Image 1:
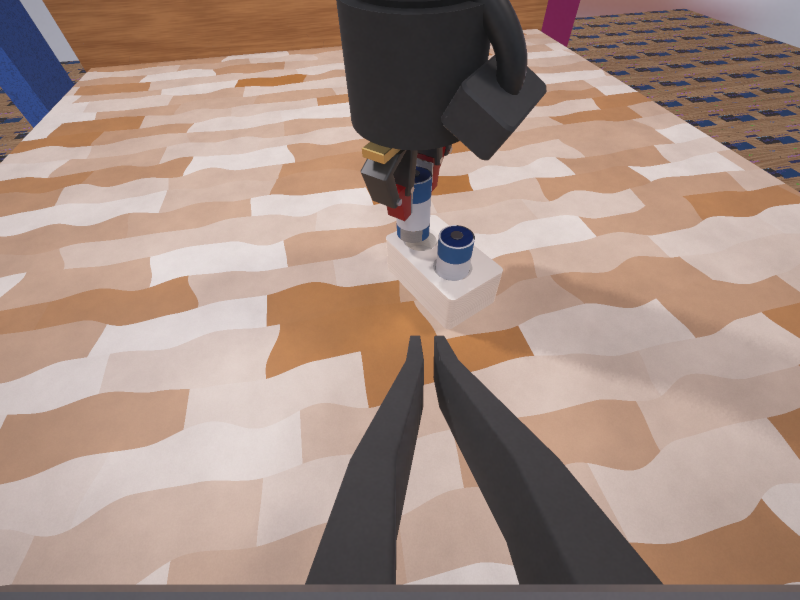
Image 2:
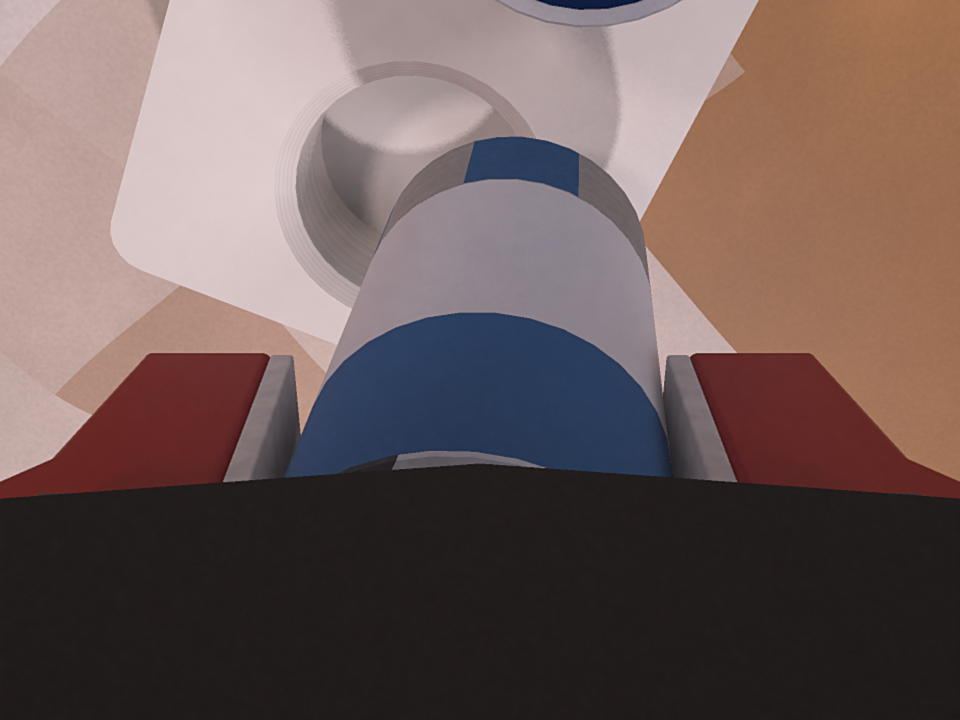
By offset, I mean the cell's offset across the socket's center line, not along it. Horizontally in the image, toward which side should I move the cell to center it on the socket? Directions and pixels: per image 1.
The right.

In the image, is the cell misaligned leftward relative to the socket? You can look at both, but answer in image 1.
Yes

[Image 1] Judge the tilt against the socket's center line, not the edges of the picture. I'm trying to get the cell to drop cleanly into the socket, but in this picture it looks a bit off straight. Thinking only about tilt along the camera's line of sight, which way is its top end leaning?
Away from the camera

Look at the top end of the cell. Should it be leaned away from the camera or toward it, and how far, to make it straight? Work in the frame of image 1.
Toward the camera, 4 degrees

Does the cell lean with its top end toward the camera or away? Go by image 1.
away

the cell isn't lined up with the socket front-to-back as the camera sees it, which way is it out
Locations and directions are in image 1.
forward, toward the camera
